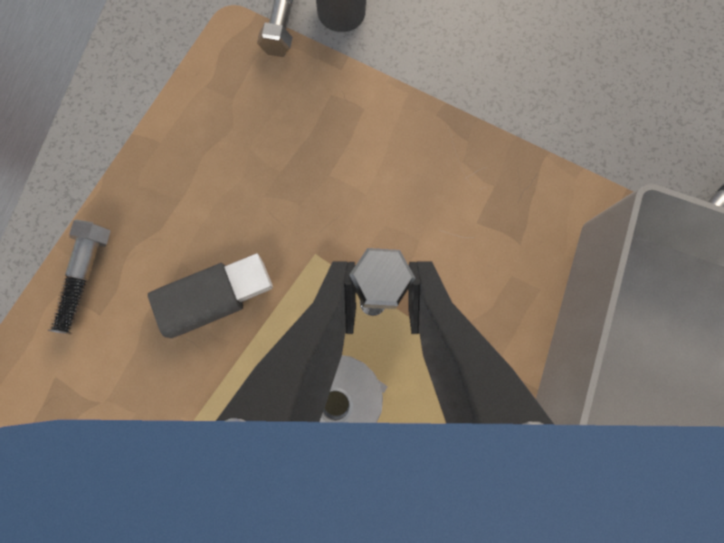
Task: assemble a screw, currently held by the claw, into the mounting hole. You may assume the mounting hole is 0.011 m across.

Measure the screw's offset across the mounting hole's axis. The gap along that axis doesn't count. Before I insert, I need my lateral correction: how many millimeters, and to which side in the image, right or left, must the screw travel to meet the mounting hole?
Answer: 14 mm, left

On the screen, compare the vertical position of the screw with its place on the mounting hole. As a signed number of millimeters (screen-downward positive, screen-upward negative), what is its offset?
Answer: -38 mm

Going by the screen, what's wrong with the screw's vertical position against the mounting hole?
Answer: It's high

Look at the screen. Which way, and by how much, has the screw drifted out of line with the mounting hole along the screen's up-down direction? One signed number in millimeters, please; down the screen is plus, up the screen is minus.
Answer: -38 mm
